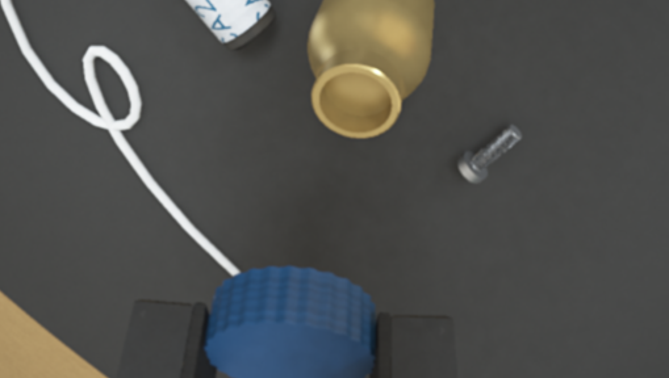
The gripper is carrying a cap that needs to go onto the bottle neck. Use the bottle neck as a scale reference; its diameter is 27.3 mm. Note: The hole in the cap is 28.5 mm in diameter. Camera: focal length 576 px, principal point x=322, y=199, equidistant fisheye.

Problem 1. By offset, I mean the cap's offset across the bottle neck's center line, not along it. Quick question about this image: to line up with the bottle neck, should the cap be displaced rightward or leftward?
It should be displaced rightward.
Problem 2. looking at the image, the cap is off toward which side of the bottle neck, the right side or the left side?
the left side
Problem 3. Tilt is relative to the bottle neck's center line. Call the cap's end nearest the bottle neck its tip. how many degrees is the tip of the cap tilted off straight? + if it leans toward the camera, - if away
+4.1°
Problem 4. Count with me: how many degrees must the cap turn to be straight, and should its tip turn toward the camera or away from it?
4.1 degrees, away from the camera.
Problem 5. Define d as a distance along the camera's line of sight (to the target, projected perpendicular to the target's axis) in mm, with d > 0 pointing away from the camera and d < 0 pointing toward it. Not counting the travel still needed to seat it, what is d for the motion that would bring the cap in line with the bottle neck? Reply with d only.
6
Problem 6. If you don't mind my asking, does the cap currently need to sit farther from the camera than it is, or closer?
farther
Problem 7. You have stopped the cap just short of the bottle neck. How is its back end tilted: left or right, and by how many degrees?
Right, 8.8°
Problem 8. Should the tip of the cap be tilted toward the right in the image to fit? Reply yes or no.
yes
